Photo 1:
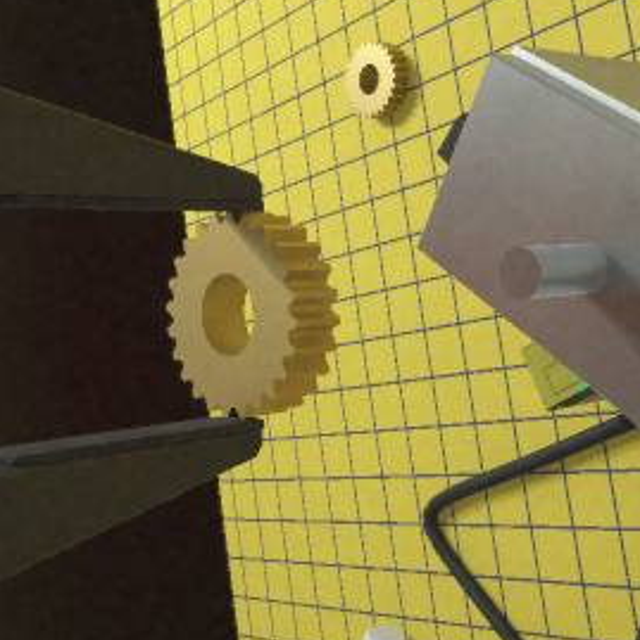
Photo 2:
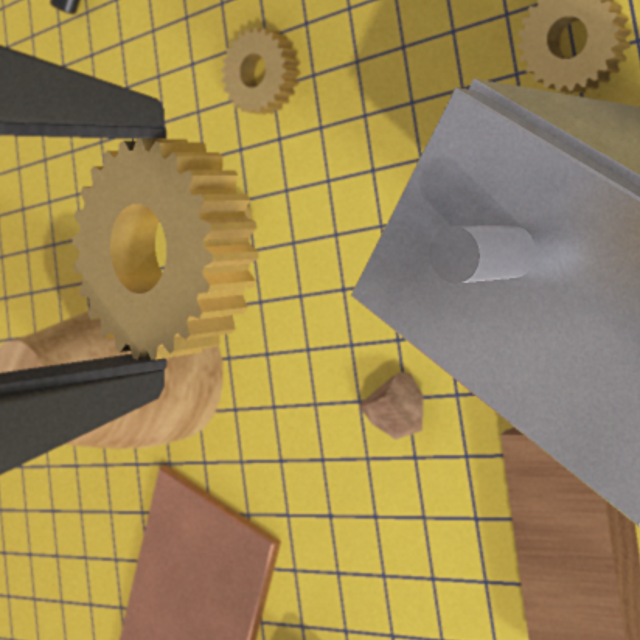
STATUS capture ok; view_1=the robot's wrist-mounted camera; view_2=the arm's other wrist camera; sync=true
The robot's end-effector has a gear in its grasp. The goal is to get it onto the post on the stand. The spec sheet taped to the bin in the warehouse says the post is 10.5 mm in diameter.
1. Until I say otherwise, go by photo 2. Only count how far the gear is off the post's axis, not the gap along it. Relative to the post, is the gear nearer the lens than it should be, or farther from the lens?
Farther

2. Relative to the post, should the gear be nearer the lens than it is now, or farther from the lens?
Nearer

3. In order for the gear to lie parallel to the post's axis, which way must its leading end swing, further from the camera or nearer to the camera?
further

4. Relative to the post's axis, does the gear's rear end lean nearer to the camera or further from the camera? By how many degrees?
5° further
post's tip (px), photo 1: (519, 273)
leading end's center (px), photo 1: (269, 312)
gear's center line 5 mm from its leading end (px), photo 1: (244, 313)
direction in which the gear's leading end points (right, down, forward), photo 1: [0.73, 0.00, 0.68]
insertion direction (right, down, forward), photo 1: [0.78, -0.03, 0.62]
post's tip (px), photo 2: (454, 254)
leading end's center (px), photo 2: (182, 245)
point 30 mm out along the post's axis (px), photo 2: (359, 260)
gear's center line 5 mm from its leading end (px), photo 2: (156, 247)
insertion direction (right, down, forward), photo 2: [0.68, 0.03, 0.74]
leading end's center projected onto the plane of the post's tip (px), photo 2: (426, 237)
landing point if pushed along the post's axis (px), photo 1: (543, 288)
